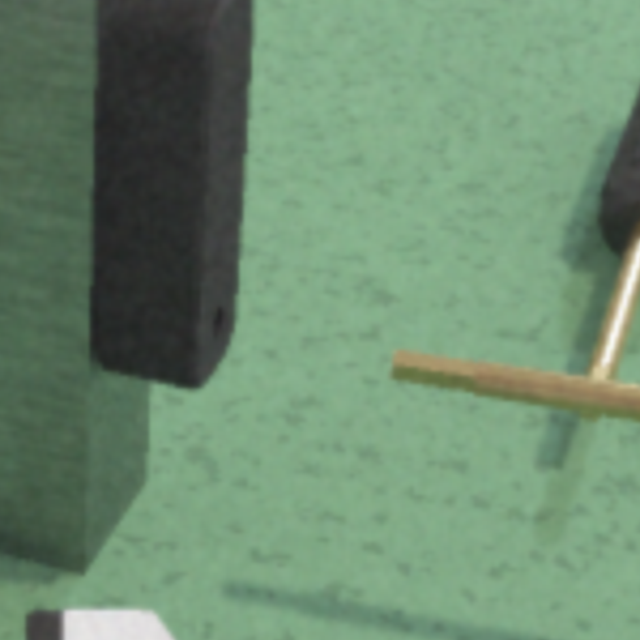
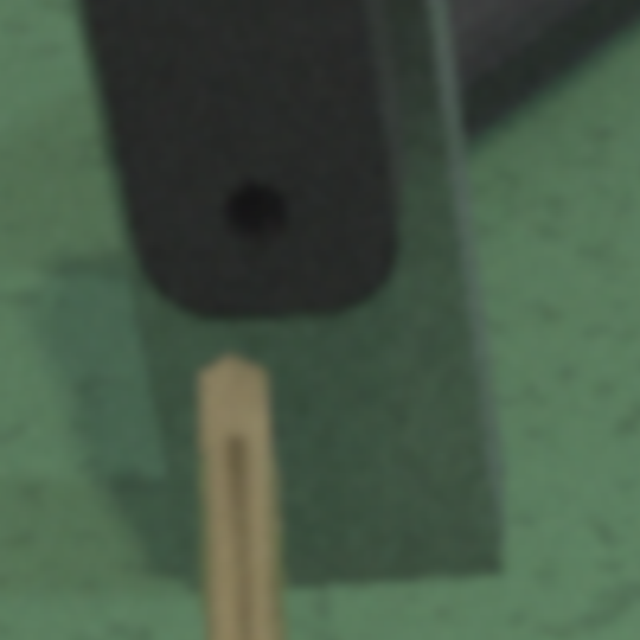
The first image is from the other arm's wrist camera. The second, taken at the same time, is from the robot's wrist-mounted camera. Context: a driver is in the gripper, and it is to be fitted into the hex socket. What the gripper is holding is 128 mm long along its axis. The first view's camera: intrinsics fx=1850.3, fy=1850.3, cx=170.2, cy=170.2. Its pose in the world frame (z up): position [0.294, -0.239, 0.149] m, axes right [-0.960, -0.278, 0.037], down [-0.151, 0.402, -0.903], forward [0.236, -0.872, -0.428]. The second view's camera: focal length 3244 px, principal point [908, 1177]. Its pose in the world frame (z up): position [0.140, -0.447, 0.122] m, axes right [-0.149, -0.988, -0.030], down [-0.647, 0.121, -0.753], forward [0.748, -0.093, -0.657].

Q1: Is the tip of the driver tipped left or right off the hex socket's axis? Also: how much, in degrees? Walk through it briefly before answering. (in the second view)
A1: Tip at [234, 387]
20 mm back along its center line: [242, 558]
If it were straight, that would be at [205, 563]
The difference has a component of 35.4 px right
At about 19.24 px/mm, that's 35.4 / 19.24 = 1.8 mm
Its back end leans asin(1.8 / 20) = 5° that way, so its tip points left
So: 5 deg left

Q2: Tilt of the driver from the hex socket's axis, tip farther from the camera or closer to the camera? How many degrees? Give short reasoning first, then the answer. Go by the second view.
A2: If it were straight, the driver would be seen about 28° from end-on
It's seen about 26° from end-on
Its back end leans 28 - 26 = 2° closer to the camera, so its tip points farther from the camera
So: 2 deg farther

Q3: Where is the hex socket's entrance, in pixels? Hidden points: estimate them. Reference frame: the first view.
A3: [217, 323]

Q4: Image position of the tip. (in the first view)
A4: [393, 364]

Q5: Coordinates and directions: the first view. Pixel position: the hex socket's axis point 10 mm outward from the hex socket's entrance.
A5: [295, 340]

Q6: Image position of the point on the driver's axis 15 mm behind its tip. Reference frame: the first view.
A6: [518, 384]

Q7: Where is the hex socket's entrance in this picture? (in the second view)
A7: [256, 214]

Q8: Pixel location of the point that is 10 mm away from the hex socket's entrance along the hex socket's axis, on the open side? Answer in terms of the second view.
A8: [244, 284]

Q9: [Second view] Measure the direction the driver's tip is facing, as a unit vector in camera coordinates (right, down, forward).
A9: [-0.18, -0.64, 0.75]

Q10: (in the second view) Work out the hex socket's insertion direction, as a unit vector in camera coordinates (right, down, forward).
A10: [-0.08, -0.65, 0.75]

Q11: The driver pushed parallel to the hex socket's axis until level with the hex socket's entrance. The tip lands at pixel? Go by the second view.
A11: [261, 222]

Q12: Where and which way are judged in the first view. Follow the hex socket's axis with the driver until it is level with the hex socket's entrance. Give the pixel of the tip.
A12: [218, 326]
